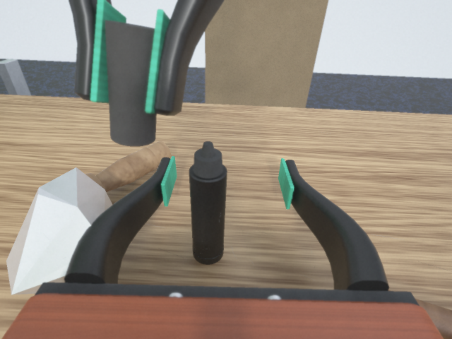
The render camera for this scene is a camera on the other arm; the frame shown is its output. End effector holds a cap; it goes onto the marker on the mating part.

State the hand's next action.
Tilt the cap's back end 8.4 degrees to the left and 4.3 degrees nearer to the camera, pivoting on its lower end. Shift the cap 31 mm to the right. Then push it straight on.
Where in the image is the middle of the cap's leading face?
(133, 137)
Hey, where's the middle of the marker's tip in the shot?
(208, 143)
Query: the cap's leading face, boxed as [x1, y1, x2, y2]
[110, 130, 155, 146]
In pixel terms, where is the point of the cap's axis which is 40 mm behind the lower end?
(133, 29)
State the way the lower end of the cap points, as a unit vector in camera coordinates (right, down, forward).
[-0.16, 0.87, 0.47]
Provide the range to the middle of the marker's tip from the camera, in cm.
11.6 cm
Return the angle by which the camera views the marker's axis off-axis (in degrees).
61.6 degrees
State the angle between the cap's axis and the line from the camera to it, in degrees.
67.0 degrees
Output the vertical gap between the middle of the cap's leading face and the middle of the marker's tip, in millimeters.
5 mm
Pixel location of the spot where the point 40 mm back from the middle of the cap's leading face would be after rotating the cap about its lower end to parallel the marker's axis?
(113, 28)
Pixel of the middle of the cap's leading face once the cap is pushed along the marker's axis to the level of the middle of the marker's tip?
(135, 147)
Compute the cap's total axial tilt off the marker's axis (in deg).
9.5 degrees
